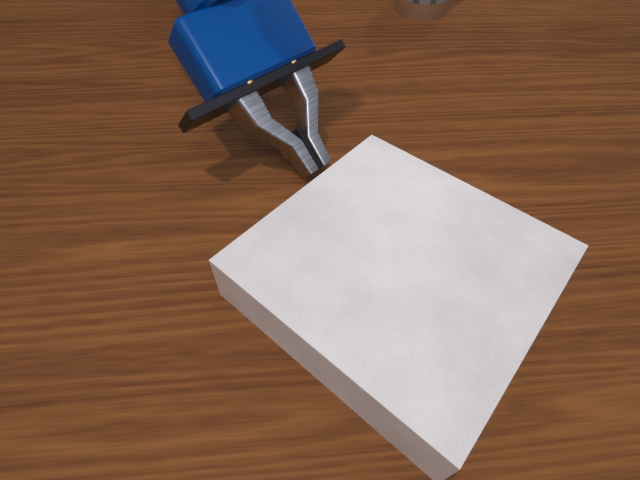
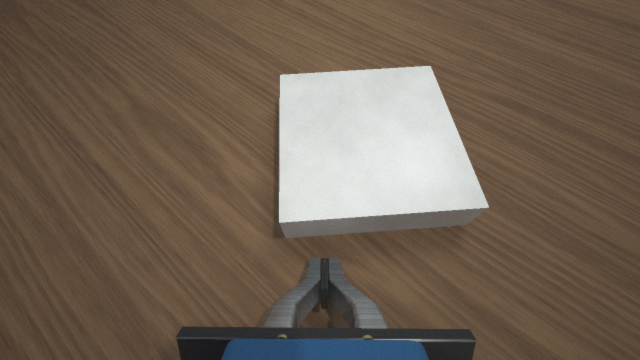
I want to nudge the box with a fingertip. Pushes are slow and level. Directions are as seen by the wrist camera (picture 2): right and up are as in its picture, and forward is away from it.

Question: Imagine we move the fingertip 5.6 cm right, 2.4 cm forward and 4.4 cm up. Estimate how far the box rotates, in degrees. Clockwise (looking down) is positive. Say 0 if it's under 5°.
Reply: -17
